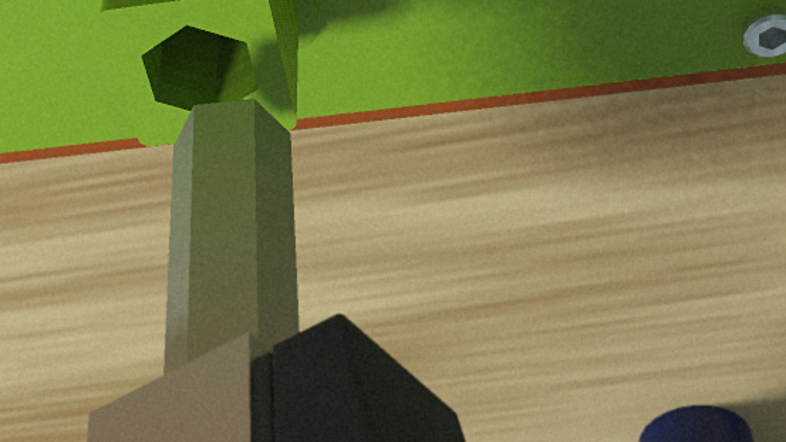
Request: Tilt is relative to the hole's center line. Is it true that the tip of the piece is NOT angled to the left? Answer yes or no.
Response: no
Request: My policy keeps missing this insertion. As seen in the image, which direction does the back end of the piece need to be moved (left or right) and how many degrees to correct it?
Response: Left, 3 degrees
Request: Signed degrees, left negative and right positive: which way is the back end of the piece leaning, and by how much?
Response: +3°
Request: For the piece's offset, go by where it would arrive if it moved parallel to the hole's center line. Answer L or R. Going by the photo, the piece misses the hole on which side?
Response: R
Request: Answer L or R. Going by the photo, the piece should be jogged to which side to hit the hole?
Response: L
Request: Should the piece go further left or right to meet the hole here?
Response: left
